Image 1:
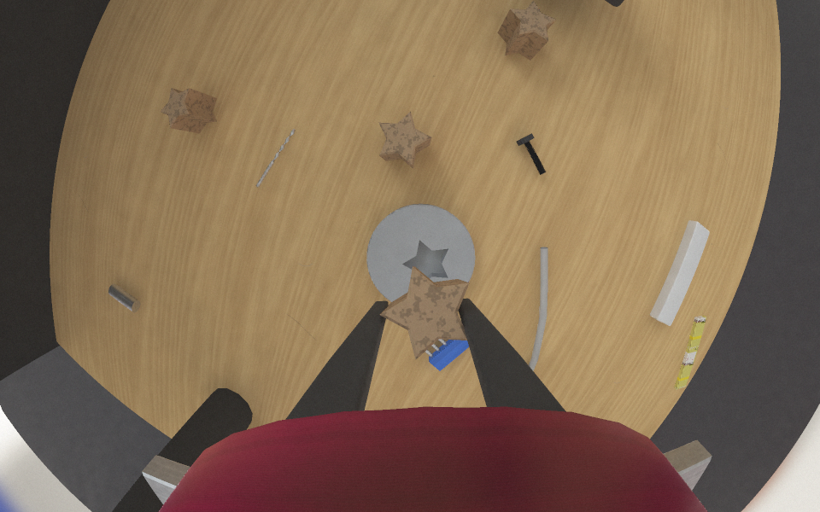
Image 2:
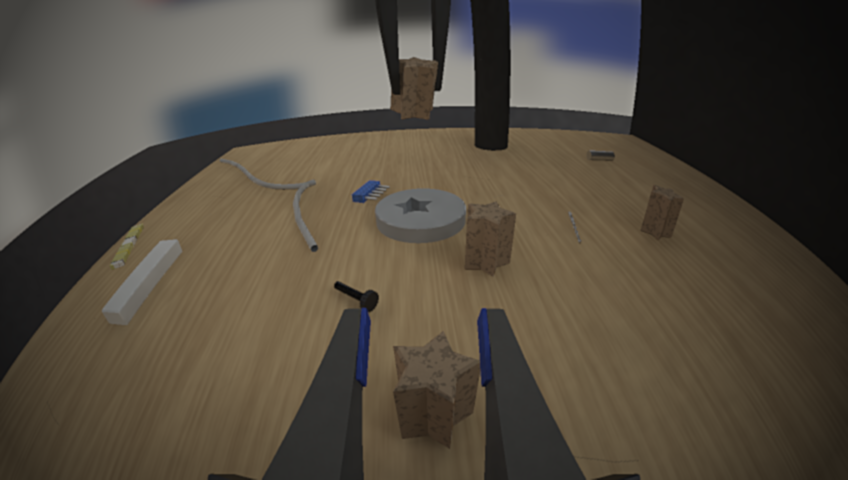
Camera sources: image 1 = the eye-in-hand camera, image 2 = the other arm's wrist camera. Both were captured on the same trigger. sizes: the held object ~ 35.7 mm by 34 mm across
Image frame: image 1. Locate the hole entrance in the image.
(427, 263)
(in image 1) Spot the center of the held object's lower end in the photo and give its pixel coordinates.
(427, 301)
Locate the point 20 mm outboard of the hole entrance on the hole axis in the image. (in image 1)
(428, 270)
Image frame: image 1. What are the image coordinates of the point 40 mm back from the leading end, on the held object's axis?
(429, 312)
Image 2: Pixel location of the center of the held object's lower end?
(412, 113)
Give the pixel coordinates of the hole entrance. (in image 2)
(413, 205)
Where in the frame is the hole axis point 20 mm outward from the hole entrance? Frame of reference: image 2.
(412, 185)
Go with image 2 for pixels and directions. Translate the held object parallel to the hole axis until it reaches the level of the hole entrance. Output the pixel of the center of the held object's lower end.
(416, 205)
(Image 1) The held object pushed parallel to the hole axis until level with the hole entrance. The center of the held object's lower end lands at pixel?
(424, 263)
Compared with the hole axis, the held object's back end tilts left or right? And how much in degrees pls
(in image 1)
left, 0.6°
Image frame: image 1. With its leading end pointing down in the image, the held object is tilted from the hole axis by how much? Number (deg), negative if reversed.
14.0
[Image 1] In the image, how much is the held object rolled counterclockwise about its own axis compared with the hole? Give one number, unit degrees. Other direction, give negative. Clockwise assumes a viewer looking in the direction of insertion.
1.1
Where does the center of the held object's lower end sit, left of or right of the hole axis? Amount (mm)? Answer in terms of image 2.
right, 2.1 mm
